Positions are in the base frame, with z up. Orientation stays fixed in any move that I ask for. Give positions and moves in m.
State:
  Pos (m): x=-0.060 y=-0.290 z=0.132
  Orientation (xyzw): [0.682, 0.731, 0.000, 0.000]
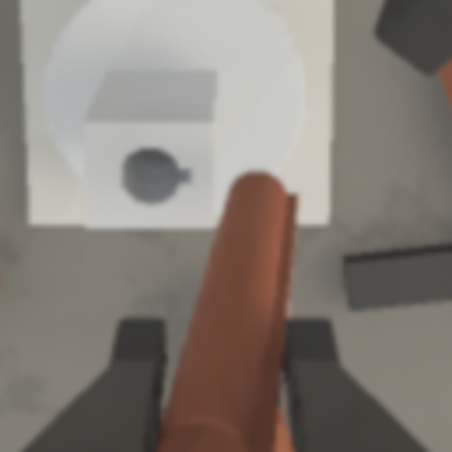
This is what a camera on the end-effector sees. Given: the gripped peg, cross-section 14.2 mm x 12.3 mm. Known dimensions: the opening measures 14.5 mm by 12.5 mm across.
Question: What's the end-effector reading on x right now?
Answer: -0.060 m
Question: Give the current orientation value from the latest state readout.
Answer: [0.682, 0.731, 0.000, 0.000]
